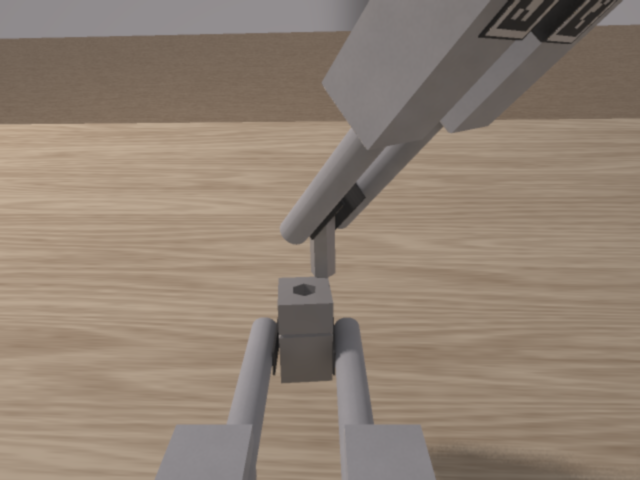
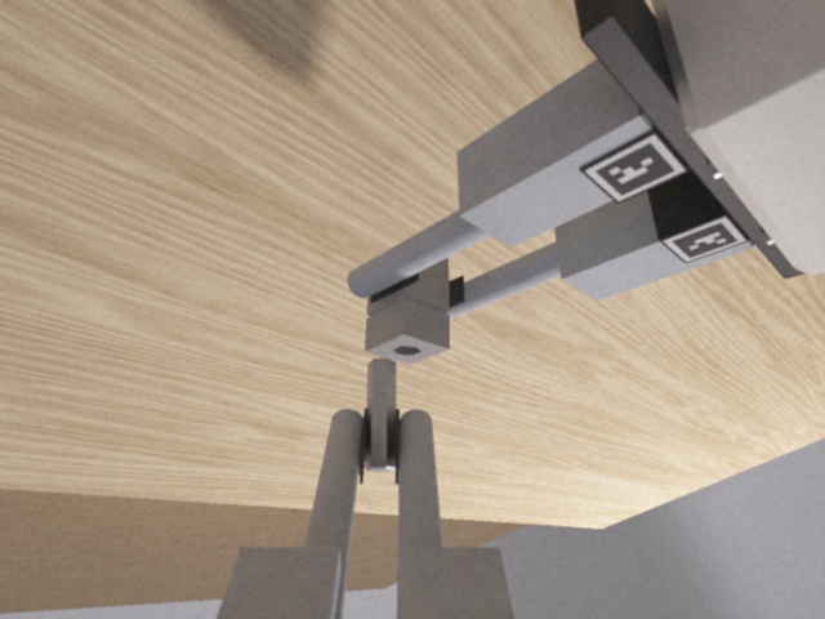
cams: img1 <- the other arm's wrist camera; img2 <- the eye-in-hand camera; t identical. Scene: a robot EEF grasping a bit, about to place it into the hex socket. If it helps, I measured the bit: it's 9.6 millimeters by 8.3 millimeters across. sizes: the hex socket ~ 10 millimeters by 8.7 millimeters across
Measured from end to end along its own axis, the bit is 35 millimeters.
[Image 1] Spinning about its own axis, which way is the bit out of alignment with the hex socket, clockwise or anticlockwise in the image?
It's out anticlockwise.
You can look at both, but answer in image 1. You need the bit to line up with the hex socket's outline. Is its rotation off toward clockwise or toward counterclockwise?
It's off toward counterclockwise.
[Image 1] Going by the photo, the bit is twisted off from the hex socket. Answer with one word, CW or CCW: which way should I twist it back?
CW
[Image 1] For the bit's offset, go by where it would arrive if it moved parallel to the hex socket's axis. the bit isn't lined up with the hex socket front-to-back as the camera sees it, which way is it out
back, away from the camera
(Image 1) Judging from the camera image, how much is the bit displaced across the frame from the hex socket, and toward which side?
7 mm toward the right
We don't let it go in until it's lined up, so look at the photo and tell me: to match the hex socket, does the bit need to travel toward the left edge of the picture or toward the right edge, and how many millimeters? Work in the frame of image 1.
Toward the left edge, 7 mm
